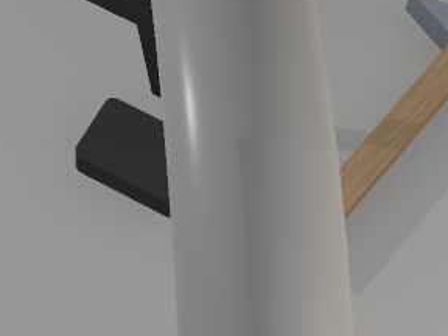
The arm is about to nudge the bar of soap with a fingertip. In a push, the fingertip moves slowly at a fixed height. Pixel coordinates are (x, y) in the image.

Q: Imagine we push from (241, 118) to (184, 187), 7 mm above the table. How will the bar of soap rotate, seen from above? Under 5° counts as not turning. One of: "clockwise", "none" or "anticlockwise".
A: clockwise
